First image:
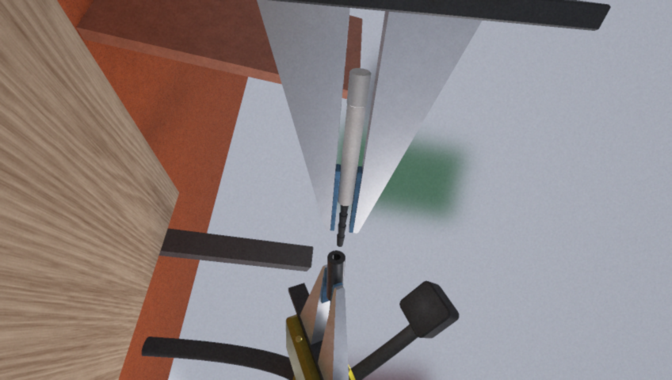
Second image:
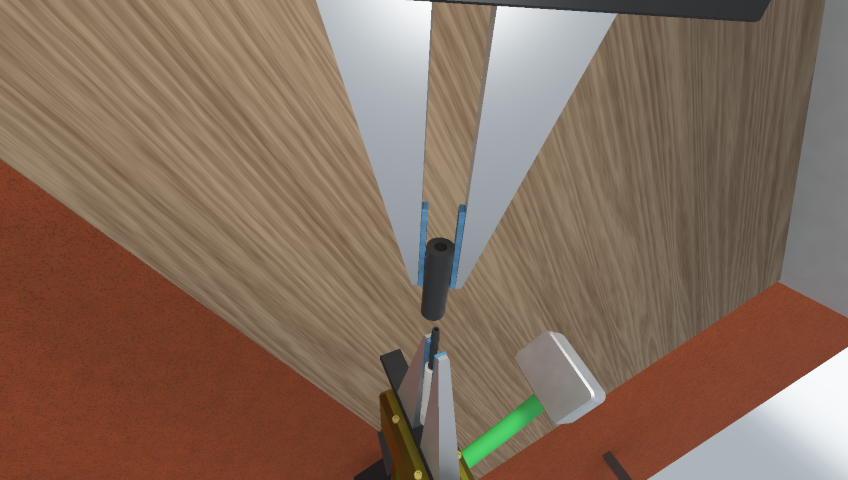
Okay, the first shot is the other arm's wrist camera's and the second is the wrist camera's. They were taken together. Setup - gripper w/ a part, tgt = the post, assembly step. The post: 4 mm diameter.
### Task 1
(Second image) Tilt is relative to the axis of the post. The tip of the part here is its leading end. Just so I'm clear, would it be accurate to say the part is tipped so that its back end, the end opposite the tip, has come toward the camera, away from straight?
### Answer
Yes
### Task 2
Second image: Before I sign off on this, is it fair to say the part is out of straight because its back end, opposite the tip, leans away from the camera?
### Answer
No
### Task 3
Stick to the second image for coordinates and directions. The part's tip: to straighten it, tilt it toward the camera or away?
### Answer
Toward, by 2°.
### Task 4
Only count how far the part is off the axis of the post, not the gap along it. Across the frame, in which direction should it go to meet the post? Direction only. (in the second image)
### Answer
right
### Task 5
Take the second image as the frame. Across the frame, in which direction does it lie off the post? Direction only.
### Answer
left
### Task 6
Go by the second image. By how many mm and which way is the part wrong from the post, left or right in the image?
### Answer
2 mm left
